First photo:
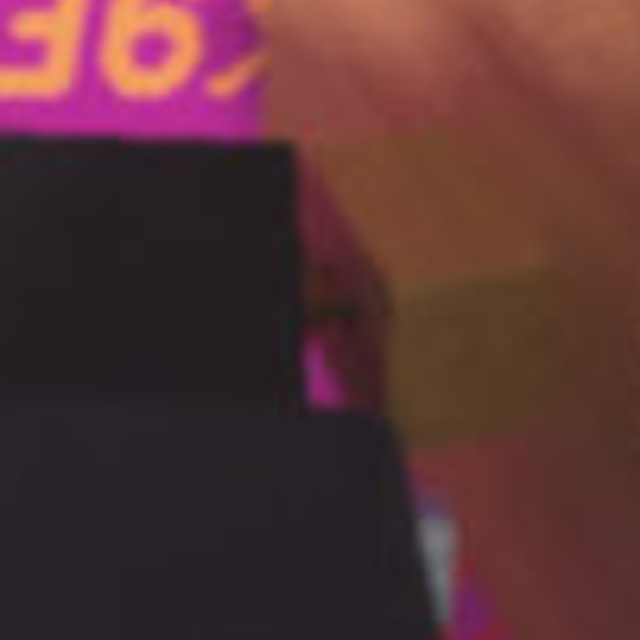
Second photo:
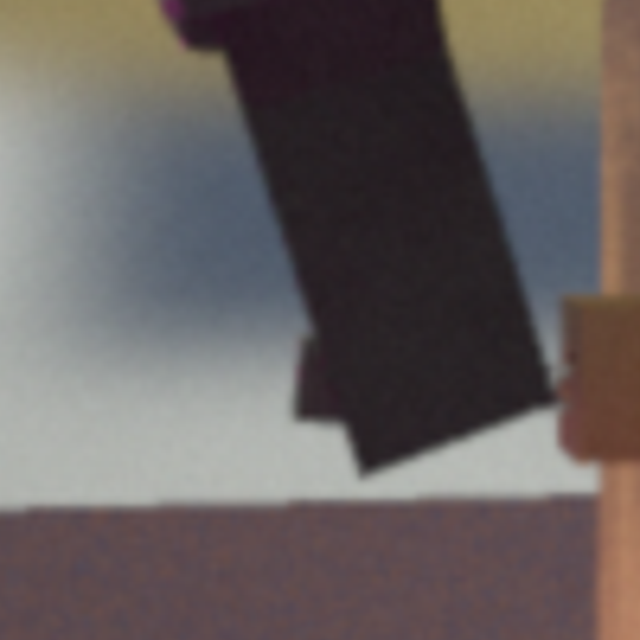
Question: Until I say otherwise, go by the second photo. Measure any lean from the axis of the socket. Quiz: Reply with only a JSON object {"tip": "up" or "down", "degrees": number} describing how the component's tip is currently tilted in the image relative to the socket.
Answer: {"tip": "down", "degrees": 5}
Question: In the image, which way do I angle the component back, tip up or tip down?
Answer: Tip up
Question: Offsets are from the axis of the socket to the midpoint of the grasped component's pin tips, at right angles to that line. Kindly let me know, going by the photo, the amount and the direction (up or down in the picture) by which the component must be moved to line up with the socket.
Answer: Up, 1.0 mm
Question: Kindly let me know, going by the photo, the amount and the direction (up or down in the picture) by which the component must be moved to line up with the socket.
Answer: Up, 1.0 mm
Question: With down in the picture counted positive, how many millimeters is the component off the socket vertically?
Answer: 1.0 mm
